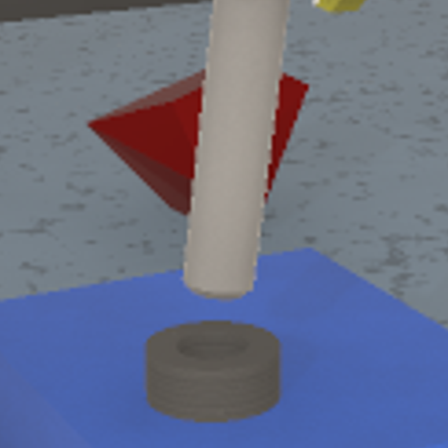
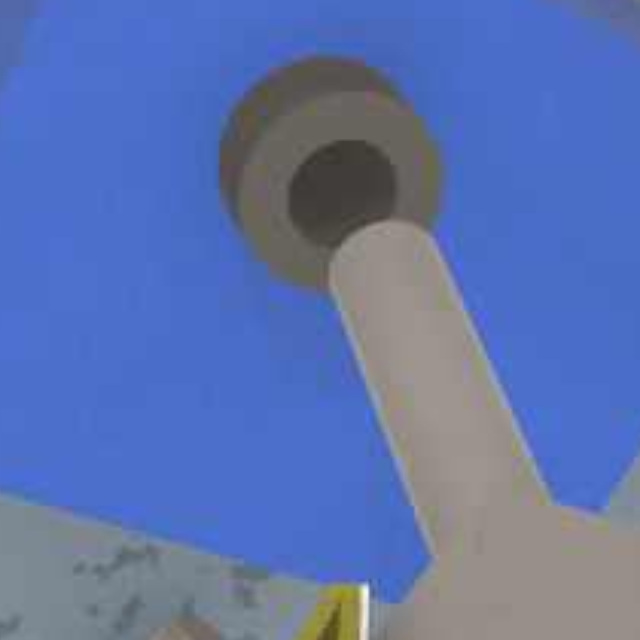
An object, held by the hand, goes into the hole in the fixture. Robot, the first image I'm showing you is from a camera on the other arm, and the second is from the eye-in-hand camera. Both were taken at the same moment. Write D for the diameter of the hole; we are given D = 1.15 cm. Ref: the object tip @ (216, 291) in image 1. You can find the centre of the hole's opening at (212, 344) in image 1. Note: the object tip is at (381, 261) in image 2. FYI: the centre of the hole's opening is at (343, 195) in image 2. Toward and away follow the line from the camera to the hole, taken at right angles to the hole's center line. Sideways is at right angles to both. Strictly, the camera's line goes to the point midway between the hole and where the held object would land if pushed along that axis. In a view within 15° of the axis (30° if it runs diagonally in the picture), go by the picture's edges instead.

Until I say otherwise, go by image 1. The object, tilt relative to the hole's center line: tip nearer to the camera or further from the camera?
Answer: nearer

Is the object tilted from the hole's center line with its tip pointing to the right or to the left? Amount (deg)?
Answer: 7° left

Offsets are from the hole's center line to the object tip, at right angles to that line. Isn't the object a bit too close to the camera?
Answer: No

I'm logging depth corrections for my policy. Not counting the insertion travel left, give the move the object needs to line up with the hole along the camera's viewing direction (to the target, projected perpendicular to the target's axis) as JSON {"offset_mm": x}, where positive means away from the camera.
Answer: {"offset_mm": -3.8}
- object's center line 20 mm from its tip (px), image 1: (231, 167)
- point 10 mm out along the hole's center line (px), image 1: (211, 284)
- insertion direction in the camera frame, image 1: [0.03, 0.91, 0.41]
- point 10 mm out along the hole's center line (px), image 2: (374, 241)
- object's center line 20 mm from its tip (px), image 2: (433, 388)
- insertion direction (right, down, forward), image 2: [-0.33, -0.63, 0.70]
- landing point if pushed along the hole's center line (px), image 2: (358, 227)
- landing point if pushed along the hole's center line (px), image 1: (217, 336)
